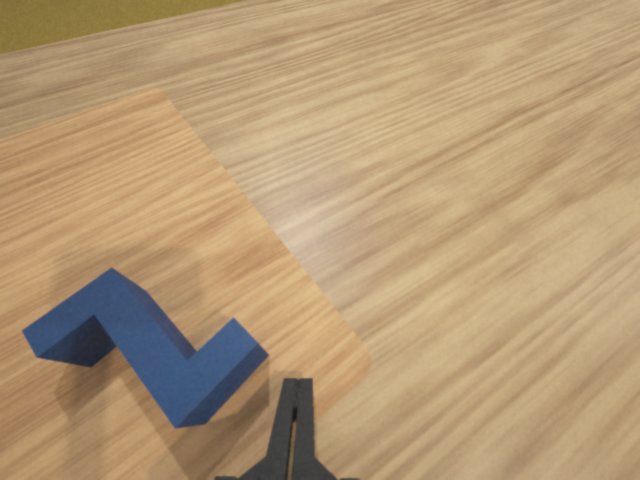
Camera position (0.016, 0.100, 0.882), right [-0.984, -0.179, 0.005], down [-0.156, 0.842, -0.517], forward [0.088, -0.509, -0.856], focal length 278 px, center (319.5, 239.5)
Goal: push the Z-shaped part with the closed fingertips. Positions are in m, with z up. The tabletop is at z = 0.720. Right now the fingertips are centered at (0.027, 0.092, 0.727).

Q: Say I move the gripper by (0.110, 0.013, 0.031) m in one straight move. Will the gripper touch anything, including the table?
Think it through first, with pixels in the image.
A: Path of the gripper's tip: (298, 385) to (24, 361)
Height above the table: 0.007 m to 0.037 m
After 0.021 m, a finger hits the Z-shaped part at (240, 374).
Answer: Yes.
